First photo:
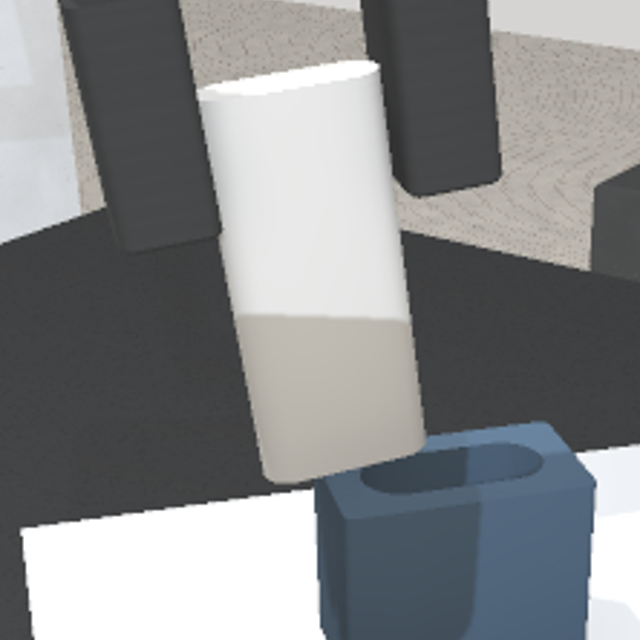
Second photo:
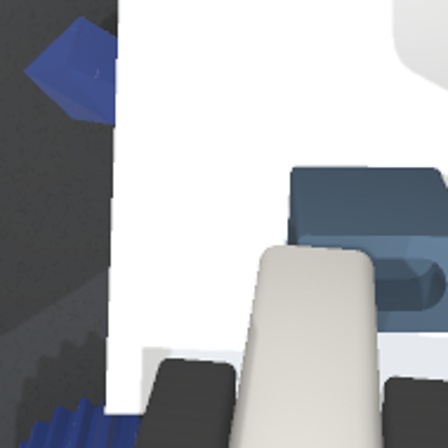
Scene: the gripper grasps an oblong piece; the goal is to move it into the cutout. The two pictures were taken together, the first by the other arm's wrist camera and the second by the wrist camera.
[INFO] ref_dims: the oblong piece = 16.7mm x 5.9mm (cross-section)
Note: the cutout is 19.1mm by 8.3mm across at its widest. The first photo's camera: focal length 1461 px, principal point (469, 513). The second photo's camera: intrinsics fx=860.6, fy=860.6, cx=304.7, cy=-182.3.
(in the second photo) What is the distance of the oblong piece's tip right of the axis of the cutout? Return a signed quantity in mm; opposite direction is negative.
-9.1
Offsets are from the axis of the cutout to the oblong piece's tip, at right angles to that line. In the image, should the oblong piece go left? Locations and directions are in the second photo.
No
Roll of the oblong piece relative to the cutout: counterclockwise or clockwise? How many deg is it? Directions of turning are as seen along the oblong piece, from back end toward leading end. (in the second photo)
0 deg
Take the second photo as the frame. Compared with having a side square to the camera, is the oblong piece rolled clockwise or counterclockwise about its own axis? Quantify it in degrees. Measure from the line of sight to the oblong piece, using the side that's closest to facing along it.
0 deg
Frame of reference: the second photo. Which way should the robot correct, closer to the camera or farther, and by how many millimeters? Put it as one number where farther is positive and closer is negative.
+5.7 mm
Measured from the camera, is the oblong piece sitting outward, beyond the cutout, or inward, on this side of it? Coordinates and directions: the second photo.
Inward
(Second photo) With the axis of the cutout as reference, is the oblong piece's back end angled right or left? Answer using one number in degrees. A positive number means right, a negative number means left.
-6
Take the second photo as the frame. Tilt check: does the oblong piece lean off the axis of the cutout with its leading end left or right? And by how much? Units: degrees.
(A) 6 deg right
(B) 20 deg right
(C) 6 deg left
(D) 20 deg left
A
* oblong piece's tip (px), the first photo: (345, 456)
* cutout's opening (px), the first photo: (452, 467)
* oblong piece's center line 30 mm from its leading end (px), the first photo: (299, 166)
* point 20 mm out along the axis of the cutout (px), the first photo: (454, 279)
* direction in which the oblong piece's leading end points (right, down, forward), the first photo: [0.09, 0.85, 0.52]
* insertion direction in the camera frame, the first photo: [-0.02, 0.87, 0.49]
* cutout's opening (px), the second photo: (383, 284)
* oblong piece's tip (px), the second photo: (316, 266)
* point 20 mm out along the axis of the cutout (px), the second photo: (408, 384)
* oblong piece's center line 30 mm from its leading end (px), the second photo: (307, 429)
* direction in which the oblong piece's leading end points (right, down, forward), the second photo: [0.05, -0.08, 1.00]
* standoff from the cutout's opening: 1.1 mm
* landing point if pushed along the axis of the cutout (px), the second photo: (315, 262)
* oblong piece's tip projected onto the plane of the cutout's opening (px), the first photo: (345, 465)
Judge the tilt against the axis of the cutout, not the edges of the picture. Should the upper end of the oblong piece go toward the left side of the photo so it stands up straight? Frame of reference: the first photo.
No
